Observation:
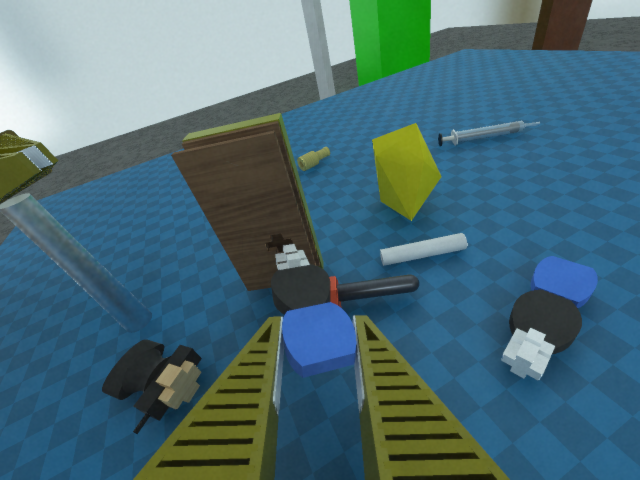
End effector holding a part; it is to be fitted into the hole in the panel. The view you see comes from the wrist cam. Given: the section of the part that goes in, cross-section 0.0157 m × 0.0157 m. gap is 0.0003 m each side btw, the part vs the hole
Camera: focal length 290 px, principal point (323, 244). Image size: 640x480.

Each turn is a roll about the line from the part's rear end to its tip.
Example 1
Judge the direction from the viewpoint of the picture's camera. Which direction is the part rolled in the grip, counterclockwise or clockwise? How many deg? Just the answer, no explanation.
counterclockwise, 1°
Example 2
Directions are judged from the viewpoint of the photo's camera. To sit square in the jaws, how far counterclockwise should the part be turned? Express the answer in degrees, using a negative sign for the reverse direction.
-1
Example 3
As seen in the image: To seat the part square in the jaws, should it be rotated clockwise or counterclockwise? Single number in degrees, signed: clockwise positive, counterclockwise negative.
1
